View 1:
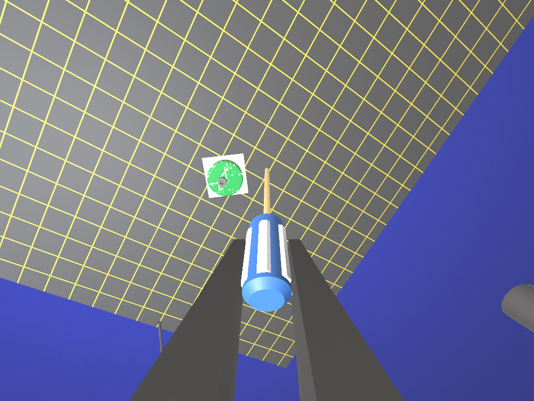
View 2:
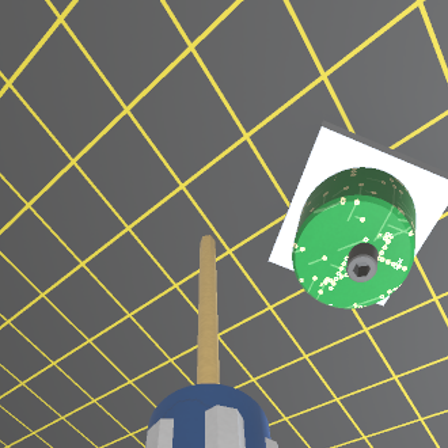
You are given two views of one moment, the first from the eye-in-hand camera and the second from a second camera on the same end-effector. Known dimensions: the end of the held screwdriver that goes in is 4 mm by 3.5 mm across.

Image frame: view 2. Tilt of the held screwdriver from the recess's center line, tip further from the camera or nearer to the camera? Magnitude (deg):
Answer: further, 13 deg
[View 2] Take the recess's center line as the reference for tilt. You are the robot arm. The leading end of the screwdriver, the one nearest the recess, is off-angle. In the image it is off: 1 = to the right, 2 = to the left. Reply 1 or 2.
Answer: 2
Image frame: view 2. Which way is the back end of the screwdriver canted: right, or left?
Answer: It's canted right.
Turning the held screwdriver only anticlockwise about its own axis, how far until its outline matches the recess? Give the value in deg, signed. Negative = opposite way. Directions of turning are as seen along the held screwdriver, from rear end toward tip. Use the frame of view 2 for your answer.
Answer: 5
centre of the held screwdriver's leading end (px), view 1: [266, 169]
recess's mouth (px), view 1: [222, 182]
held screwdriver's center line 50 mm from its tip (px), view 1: [266, 198]
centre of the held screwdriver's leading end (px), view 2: [207, 242]
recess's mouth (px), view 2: [361, 269]
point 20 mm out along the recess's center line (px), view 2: [355, 317]
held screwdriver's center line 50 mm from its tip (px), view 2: [208, 335]
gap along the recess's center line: 3.0 mm
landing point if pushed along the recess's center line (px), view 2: [210, 235]
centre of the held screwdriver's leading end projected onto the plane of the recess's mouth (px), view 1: [266, 169]
